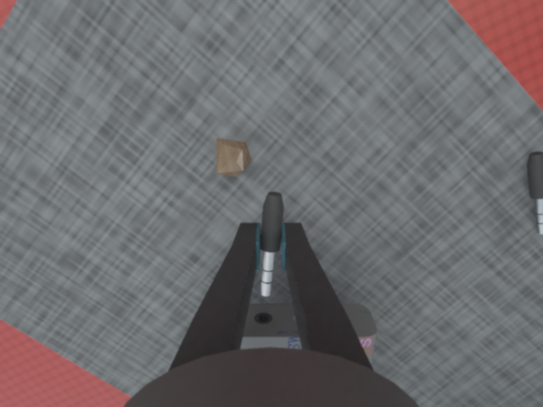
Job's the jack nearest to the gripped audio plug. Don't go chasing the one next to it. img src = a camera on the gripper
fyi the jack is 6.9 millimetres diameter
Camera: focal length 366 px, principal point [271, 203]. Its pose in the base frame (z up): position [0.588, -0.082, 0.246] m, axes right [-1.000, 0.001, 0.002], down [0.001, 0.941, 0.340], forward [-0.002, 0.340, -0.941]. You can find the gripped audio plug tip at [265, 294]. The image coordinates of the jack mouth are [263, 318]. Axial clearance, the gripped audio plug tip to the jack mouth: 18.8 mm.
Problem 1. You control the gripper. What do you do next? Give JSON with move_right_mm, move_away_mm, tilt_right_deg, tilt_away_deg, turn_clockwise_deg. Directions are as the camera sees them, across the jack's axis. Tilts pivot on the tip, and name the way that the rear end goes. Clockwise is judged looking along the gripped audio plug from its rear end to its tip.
{"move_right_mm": -1.6, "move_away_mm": 3.1, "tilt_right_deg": -5, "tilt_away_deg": 0, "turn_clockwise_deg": 0}
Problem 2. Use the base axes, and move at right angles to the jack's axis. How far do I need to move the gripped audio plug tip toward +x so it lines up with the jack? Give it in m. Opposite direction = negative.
0.002
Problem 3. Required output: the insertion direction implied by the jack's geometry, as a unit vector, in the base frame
[0.00, 1.00, 0.00]
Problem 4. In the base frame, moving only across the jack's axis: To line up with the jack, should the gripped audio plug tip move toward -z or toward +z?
-z
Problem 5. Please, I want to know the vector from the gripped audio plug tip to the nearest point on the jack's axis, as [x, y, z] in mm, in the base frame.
[1.6, 0.0, -3.1]
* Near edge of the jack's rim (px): [263, 321]
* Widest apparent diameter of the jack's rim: 11 px
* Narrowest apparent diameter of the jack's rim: 7 px
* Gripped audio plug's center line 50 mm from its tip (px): [272, 214]
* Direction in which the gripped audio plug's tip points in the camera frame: [-0.08, 0.94, 0.34]
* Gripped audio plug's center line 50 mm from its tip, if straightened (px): [265, 213]
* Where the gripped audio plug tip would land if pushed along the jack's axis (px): [266, 321]
